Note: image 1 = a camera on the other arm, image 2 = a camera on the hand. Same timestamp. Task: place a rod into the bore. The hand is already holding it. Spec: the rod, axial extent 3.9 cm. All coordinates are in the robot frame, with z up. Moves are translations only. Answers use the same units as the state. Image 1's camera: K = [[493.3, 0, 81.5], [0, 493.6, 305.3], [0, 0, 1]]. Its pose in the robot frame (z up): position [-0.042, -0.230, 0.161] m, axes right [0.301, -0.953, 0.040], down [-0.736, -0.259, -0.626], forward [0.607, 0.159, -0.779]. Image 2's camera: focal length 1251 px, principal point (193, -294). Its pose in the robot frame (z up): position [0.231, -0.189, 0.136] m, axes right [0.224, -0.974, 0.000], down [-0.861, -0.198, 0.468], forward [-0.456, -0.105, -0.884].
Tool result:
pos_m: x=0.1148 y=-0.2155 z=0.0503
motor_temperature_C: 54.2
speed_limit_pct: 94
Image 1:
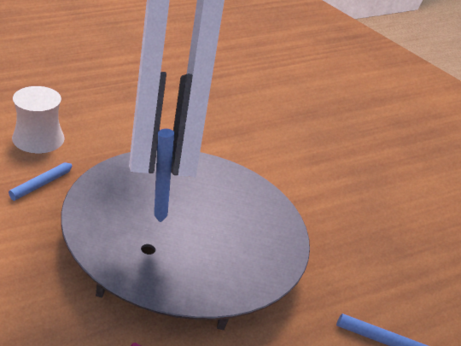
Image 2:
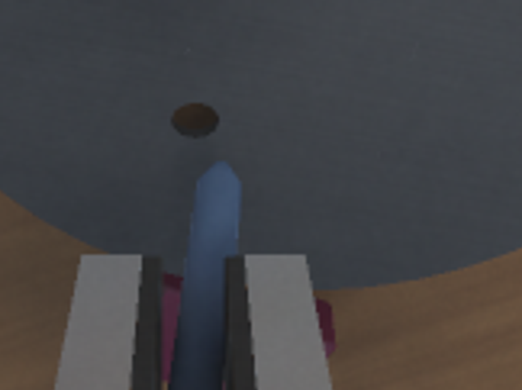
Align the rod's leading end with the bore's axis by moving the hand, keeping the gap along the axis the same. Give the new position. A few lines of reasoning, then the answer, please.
Now at x=0.1148 y=-0.2155 z=0.0503
Move by x=-0.0055 y=0.0021 z=0.0000
x: 0.1148 - 0.0055 = 0.1093
y: -0.2155 + 0.0021 = -0.2134
z: 0.0503 + 0.0000 = 0.0503
Answer: x=0.1093 y=-0.2134 z=0.0503
